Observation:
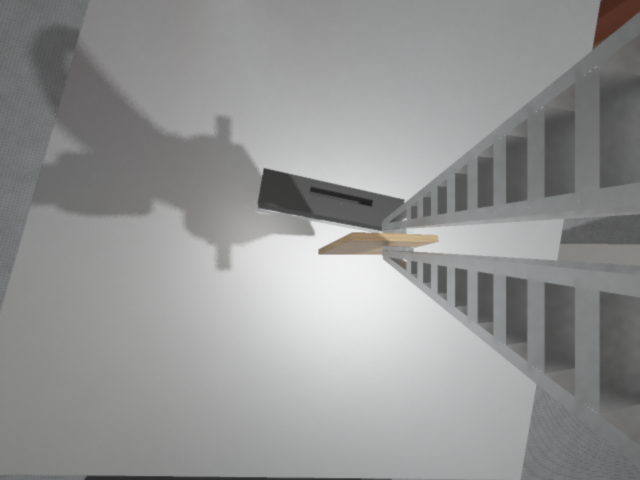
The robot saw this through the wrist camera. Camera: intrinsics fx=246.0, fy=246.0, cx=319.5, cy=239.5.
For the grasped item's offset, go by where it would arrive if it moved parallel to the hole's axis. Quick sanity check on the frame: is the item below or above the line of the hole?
Below
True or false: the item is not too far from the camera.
True
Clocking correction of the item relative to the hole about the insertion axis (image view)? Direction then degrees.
CW 9.3 deg
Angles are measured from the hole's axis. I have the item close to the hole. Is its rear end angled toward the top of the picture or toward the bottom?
Top
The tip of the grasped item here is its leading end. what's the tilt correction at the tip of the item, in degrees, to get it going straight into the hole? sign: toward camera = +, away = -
-12.4°
